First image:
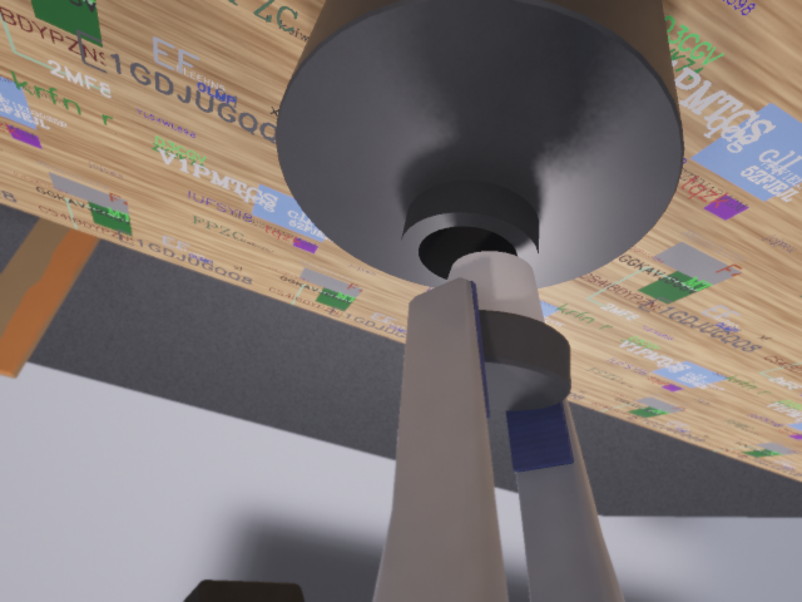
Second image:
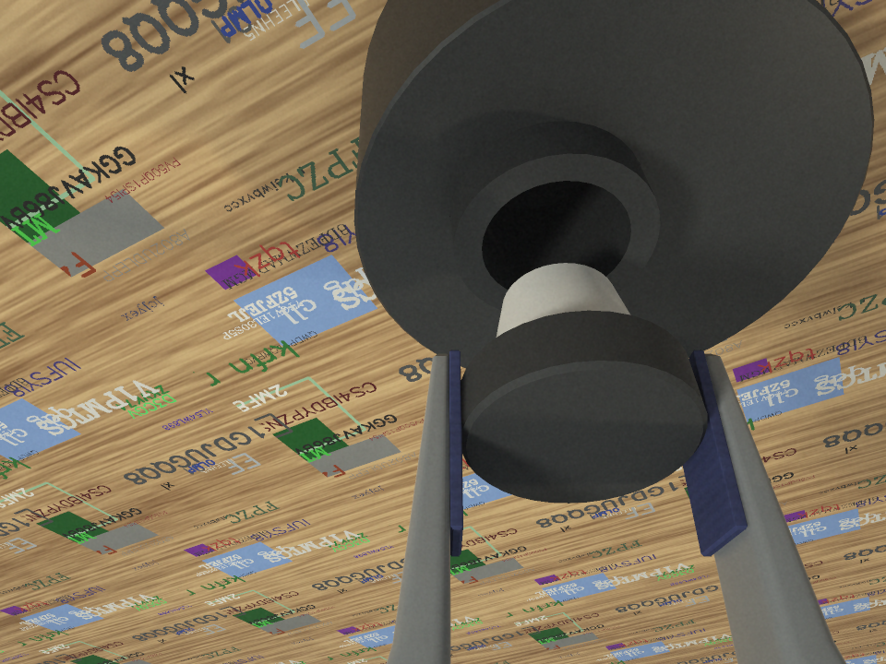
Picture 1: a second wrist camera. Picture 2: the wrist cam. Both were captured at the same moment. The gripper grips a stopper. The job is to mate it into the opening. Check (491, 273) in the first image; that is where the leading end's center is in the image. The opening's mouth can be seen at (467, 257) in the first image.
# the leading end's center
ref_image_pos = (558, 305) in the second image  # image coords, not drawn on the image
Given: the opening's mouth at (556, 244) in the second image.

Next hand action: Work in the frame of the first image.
Tilt the stopper's tail end 2.4° towards the camera, pivoting on its leading end. Shift the stopper 0.0081 m left and 0.0057 m away from the camera. Then push it straight in.
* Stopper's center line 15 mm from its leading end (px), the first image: (488, 318)
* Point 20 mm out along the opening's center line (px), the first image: (460, 311)
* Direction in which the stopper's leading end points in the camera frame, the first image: [0.14, -0.89, 0.44]
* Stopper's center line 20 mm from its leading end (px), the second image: (570, 376)
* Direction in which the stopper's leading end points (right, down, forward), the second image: [0.00, -0.72, 0.69]
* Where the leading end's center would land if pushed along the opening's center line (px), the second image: (551, 278)
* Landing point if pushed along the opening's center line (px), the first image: (494, 249)
